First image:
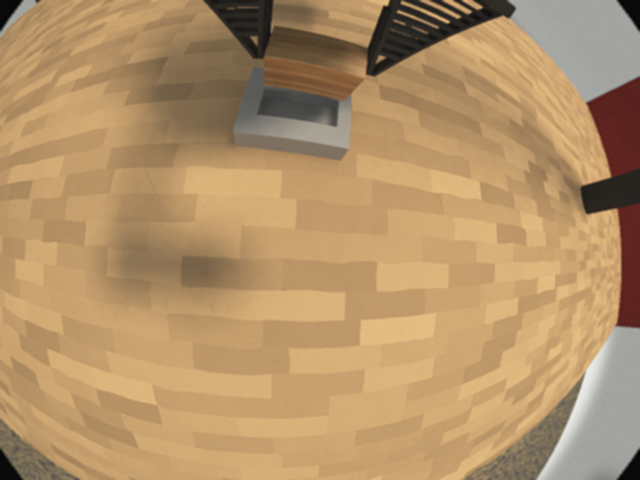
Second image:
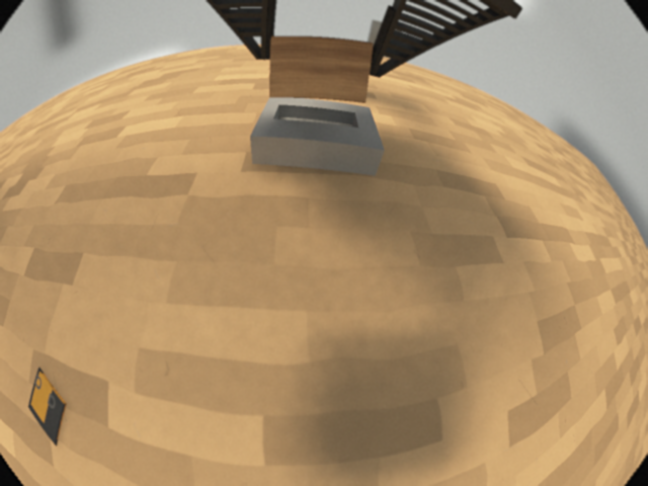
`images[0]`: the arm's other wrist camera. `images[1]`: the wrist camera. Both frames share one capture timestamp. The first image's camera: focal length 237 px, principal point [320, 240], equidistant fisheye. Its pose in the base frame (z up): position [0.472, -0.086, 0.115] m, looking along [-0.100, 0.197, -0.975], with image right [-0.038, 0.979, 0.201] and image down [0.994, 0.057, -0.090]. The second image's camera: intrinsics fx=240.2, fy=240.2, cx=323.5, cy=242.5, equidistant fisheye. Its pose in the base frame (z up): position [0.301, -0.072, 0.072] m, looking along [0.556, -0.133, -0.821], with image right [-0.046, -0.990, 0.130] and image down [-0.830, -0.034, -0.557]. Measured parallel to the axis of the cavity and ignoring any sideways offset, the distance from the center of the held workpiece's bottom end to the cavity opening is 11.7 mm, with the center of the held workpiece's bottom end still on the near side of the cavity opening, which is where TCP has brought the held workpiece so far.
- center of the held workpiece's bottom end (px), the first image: [307, 77]
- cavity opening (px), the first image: [299, 106]
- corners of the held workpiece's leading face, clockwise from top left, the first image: [271, 57], [348, 73], [344, 101], [263, 85]
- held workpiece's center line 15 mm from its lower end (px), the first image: [314, 61]
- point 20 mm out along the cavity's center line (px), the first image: [306, 77]
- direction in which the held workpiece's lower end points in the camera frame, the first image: [-0.22, -0.19, 0.96]
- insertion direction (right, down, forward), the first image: [-0.20, 0.09, 0.98]
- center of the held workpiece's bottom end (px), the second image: [317, 97]
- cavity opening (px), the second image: [316, 114]
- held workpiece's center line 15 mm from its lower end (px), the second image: [320, 60]
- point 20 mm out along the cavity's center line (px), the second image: [322, 73]
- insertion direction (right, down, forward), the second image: [-0.13, 0.56, 0.82]
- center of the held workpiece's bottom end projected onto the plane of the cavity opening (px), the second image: [314, 122]
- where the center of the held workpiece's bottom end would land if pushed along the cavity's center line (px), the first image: [303, 93]

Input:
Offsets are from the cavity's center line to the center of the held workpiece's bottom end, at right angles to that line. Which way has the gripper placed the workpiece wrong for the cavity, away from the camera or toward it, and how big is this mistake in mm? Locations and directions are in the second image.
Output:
Toward the camera, 8.1 mm.

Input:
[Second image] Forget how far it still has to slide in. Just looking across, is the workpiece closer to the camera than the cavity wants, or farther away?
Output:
closer

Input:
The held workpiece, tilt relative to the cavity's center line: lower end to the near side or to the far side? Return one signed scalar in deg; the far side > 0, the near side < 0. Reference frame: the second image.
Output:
-15.7

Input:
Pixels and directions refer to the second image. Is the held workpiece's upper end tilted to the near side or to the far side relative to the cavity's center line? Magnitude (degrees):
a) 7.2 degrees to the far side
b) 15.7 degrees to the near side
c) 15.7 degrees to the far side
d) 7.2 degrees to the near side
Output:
c

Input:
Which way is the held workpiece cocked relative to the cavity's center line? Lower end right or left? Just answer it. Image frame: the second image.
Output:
right

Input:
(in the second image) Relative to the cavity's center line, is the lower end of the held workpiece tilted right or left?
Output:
right

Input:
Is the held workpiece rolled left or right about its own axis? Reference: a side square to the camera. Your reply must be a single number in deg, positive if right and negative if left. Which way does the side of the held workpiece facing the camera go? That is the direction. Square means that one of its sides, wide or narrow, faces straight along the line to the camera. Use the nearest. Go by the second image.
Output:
0.1
